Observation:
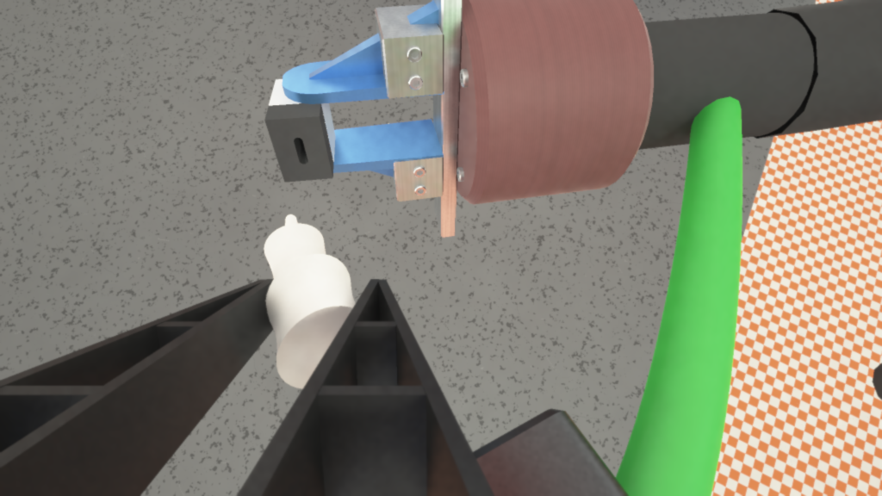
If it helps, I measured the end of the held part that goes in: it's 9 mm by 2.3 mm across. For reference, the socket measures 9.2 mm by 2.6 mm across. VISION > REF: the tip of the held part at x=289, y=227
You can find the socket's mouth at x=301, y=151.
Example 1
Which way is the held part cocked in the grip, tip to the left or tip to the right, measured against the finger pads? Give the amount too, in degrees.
left, 24 degrees
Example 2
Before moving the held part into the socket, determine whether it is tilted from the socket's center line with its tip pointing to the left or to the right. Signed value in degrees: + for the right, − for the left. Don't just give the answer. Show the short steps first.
Tip at x=289, y=227
30 mm back along its center line: x=315, y=319
If it were straight, that would be at x=273, y=331
The difference has a component of 39.5 px to the right
At about 5.26 px/mm, that's 39.5 / 5.26 = 7.5 mm
Its back end leans asin(7.5 / 30) = 14° that way, so its tip points to the left
Answer: -14
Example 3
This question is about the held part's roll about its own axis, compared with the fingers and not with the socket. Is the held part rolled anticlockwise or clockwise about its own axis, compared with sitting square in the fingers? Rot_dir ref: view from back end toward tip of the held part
clockwise
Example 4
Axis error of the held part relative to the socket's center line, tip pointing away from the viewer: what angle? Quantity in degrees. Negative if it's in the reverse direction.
+7
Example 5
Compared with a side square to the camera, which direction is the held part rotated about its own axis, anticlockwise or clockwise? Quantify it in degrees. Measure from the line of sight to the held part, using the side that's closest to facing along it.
clockwise, 16 degrees
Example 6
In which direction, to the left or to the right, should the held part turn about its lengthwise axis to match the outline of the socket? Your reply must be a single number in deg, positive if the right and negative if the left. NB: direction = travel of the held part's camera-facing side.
-18
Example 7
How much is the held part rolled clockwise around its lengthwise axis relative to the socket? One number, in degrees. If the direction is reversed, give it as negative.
+18
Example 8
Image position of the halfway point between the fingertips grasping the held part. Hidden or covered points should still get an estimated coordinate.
x=324, y=300
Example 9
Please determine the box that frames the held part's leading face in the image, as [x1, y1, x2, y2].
[284, 214, 294, 240]
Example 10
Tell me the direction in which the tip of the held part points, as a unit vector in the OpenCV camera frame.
[-0.40, -0.64, 0.65]
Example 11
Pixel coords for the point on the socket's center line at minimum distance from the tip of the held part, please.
x=289, y=227
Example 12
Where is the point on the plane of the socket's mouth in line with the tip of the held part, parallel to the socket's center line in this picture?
x=301, y=151
